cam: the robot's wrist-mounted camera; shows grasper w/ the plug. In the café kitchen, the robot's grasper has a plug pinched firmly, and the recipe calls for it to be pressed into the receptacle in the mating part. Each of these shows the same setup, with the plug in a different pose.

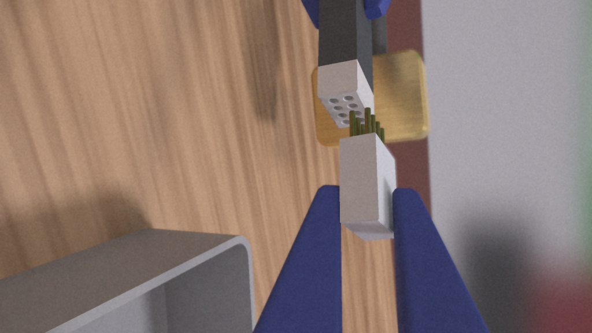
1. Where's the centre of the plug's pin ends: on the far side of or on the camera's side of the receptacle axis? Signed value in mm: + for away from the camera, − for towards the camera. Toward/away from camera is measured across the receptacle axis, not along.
-0.5

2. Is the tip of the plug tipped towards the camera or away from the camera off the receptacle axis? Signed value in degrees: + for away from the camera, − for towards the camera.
-1
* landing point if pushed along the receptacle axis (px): [367, 109]

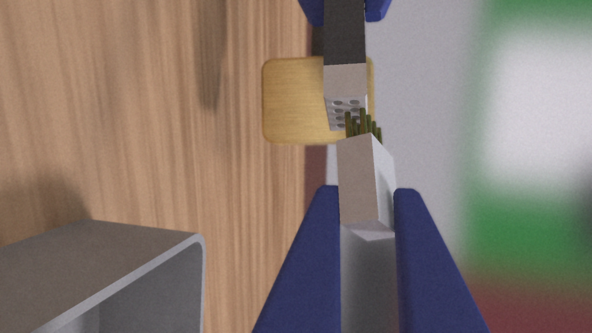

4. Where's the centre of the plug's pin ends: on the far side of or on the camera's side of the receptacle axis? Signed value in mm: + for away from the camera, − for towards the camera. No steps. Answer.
2.5

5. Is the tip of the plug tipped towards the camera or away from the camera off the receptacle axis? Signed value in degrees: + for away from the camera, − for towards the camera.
0
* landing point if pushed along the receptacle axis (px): [363, 119]

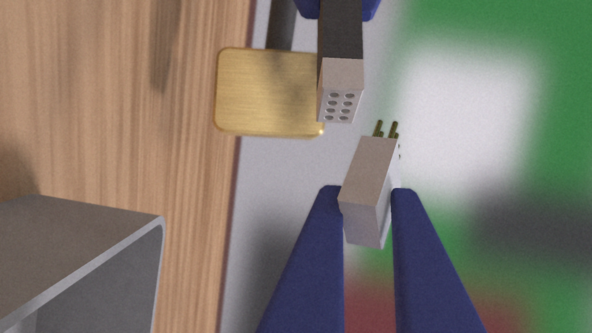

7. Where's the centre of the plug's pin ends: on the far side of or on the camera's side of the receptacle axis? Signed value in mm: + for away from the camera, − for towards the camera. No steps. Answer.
5.9

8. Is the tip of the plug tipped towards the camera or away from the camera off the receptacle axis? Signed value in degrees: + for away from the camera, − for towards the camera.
20
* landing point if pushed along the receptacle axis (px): [388, 117]

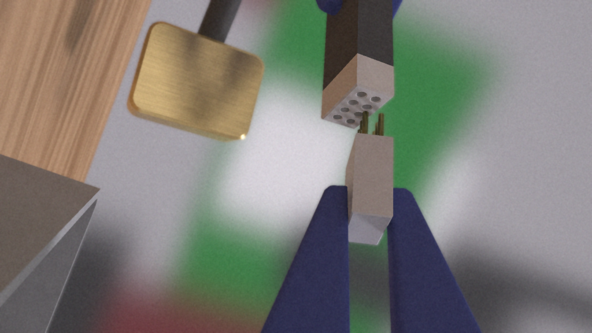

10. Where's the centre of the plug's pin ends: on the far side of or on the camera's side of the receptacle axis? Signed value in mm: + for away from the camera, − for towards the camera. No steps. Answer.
6.7

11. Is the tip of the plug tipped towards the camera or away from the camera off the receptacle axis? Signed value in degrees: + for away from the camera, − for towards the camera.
5
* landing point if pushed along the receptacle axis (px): [369, 124]

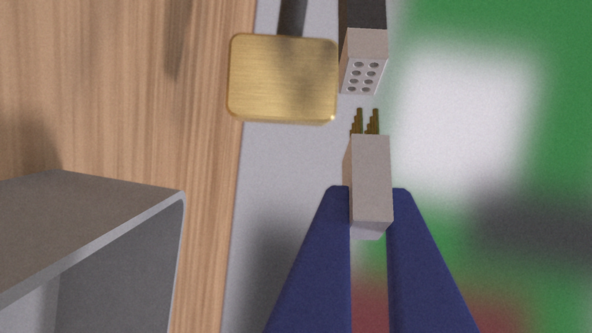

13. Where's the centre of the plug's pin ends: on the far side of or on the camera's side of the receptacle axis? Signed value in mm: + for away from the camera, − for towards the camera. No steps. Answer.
0.0

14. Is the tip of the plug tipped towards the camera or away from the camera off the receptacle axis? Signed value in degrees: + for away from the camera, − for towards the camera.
0
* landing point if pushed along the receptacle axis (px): [362, 77]

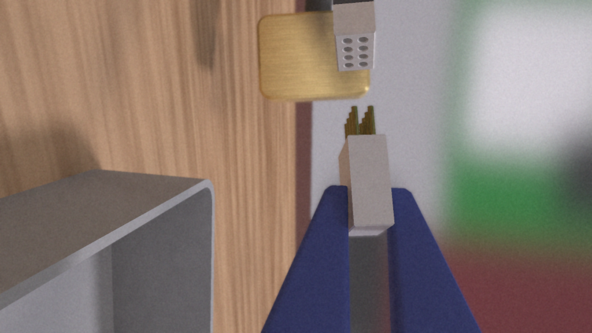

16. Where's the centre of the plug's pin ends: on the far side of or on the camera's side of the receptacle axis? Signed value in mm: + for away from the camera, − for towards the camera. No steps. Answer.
0.3

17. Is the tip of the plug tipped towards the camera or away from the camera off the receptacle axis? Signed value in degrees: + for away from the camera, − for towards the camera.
-4
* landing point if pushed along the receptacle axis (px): [355, 54]

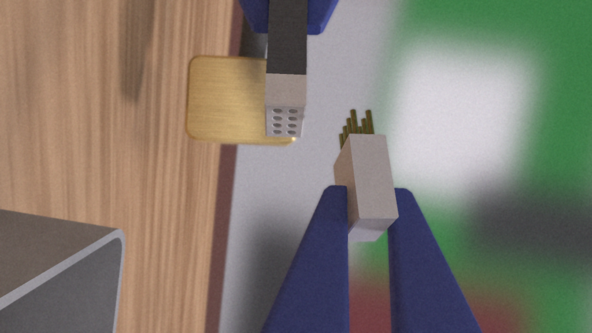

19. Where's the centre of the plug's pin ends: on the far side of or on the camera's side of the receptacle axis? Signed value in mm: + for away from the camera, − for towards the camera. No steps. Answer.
-0.8

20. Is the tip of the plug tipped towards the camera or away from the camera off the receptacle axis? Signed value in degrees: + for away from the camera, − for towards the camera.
3
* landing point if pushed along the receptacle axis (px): [354, 120]

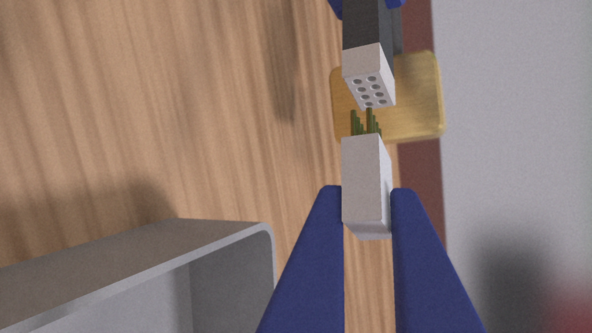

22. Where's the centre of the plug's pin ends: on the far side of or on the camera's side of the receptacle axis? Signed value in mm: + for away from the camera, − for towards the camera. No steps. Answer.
-4.6

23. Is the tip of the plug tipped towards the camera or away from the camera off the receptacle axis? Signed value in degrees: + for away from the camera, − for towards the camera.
-3
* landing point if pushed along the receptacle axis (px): [365, 82]
